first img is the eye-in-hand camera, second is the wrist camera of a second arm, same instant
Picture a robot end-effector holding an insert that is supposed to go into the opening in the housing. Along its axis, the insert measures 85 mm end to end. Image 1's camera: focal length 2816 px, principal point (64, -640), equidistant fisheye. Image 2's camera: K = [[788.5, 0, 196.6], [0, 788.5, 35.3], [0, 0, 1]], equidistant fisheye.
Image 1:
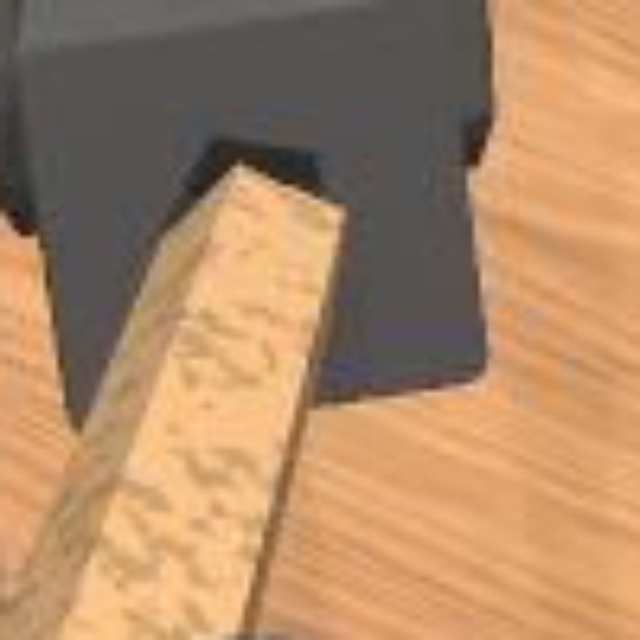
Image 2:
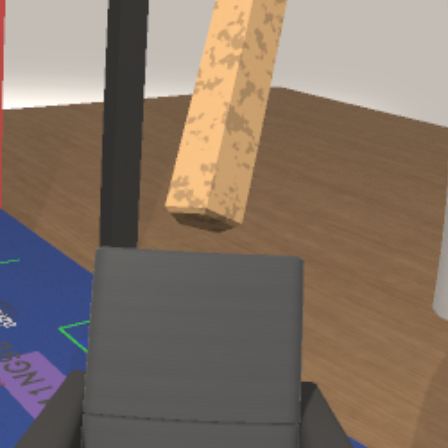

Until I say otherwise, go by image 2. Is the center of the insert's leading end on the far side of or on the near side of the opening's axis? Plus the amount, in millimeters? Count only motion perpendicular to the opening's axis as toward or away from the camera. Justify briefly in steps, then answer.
Image 2: tip at (201, 222), opening at (199, 265)
Image 1: tip at (259, 250), opening at (254, 221)
Let g be the gap along the axis, d the offset away from image 2's camera, and s the offset to the right in image 2
s ≈ 0.0 mm
In image 2 it looks 6.0 mm out along the axis: 0.99 g - 0.14 d = 6.0
In image 1 it looks 1.7 mm out along the axis: 0.28 g + 0.96 d - 0.03 s = 1.7
Solving: g = 6.1 mm, d = 0.0 mm
So: 0.0 mm

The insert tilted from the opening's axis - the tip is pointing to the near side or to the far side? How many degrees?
3° to the near side

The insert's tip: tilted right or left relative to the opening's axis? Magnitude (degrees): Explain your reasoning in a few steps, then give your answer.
Tip at (201, 222)
30 mm back along its center line: (244, 33)
If it were straight, that would be at (211, 24)
The difference has a component of 33.7 px right
At about 6.63 px/mm, that's 33.7 / 6.63 = 5.1 mm
Its back end leans asin(5.1 / 30) = 10° that way, so its tip points left
So: 10° left

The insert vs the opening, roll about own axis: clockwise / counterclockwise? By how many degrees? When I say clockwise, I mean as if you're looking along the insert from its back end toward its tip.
14° clockwise
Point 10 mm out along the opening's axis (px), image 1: (263, 270)
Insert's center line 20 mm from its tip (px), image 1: (215, 390)
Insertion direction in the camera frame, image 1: [0.02, 0.03, 1.00]
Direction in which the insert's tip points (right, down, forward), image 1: [0.18, -0.05, 0.98]
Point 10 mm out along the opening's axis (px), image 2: (202, 194)
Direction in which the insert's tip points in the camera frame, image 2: [-0.22, 0.86, -0.46]
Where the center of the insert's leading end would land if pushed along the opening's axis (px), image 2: (199, 265)
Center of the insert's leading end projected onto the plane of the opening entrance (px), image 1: (254, 221)

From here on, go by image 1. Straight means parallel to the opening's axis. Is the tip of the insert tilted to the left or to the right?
The tip is tilted to the right.

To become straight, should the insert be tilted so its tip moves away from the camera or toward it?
It should be tilted so its tip moves away from the camera.

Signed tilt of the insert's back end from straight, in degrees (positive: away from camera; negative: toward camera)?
+3°

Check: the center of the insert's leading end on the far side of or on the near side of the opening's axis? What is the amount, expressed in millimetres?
0.0 mm
